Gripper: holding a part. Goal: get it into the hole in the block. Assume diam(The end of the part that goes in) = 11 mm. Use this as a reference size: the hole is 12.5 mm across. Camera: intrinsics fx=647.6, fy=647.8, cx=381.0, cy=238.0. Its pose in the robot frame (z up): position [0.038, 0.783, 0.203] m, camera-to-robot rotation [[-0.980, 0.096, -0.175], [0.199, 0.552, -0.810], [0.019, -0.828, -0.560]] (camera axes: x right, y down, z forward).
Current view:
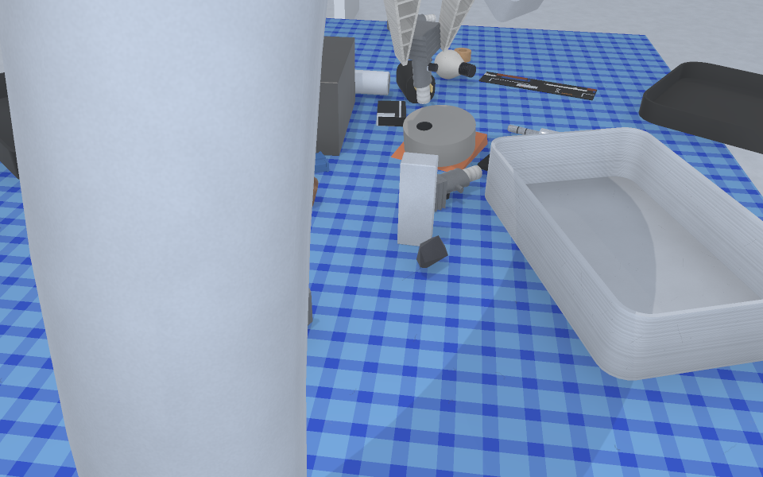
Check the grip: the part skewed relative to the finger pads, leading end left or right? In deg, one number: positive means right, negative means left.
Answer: 1
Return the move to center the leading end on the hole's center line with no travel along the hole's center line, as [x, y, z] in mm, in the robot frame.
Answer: [1.6, 6.5, -1.1]
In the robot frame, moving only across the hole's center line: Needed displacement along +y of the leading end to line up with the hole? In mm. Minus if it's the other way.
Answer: 6
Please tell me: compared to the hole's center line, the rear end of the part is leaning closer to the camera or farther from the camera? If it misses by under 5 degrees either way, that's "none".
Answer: none
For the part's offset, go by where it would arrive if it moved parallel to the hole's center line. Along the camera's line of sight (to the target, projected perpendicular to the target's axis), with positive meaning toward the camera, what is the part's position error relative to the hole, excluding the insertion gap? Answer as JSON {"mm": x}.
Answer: {"mm": -7}
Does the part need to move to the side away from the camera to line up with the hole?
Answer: No
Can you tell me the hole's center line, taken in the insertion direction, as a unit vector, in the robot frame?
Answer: [-0.12, -0.14, -0.98]
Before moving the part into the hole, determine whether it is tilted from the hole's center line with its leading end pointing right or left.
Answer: Right
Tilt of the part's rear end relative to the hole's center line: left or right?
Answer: Left
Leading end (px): (423, 100)
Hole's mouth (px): (424, 126)
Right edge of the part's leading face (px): (430, 100)
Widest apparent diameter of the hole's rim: 15 px
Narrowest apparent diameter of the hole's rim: 8 px
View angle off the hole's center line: 56 degrees
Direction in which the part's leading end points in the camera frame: [0.10, 0.74, 0.66]
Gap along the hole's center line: 20 mm
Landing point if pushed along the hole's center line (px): (424, 121)
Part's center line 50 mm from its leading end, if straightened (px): (422, 44)
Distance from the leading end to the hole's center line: 7 mm
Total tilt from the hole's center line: 2 degrees
